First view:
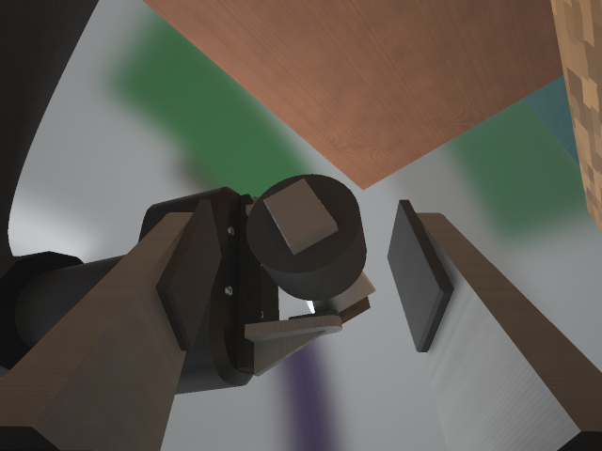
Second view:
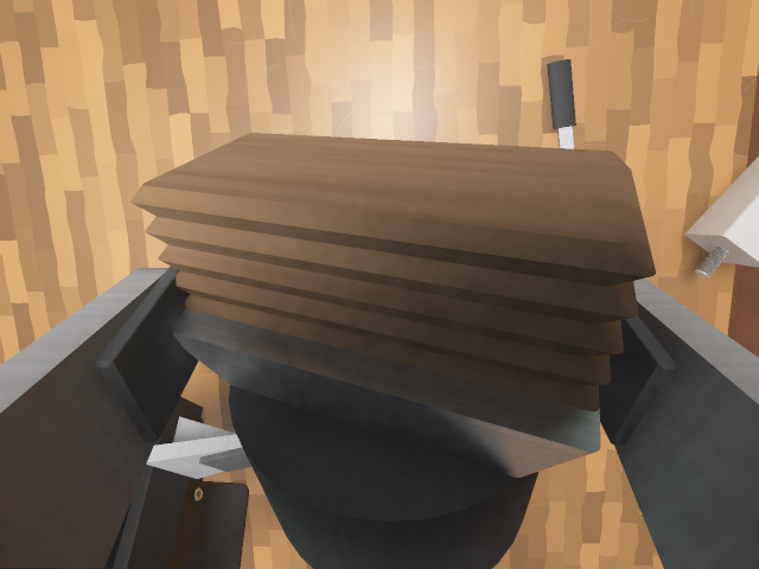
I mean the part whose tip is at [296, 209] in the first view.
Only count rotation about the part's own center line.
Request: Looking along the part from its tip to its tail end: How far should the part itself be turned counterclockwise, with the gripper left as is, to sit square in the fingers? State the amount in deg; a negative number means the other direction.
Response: -22
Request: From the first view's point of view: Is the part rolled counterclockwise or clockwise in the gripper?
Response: counterclockwise
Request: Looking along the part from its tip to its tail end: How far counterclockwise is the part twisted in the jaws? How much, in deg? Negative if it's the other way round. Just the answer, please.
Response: 22
